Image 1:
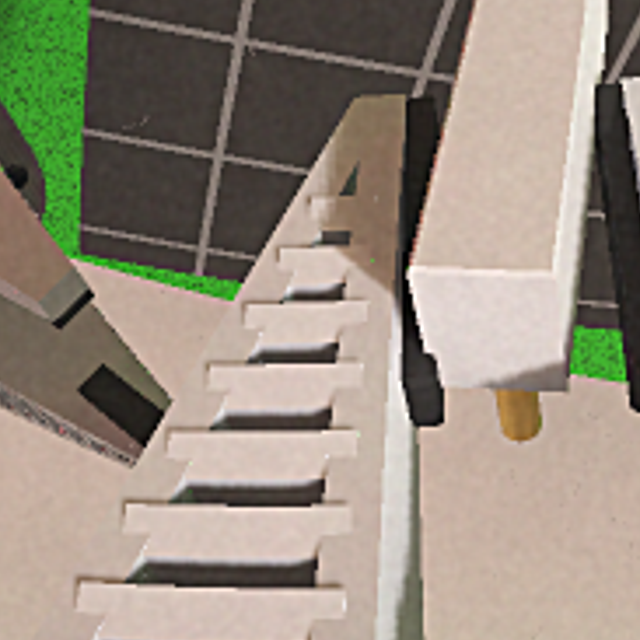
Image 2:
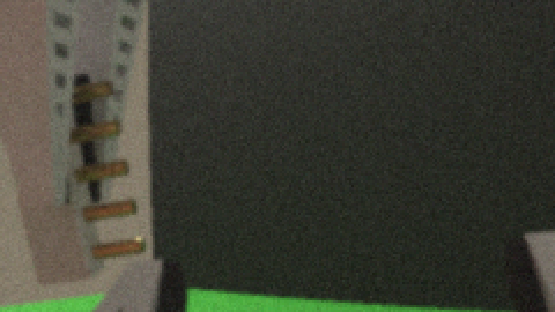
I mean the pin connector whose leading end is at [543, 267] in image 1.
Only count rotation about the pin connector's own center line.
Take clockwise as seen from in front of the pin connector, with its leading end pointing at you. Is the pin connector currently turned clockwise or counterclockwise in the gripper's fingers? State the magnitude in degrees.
counterclockwise, 10°
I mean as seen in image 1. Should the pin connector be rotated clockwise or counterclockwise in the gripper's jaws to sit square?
counterclockwise
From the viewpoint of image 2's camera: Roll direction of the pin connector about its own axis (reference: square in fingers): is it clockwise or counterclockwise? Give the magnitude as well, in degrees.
counterclockwise, 10°
